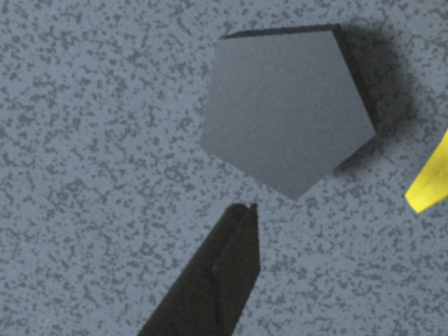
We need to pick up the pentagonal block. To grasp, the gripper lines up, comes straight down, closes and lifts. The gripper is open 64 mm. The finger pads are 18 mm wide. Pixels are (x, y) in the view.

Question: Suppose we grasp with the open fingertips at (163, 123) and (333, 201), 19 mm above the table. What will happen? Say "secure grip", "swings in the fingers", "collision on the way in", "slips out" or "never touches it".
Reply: secure grip
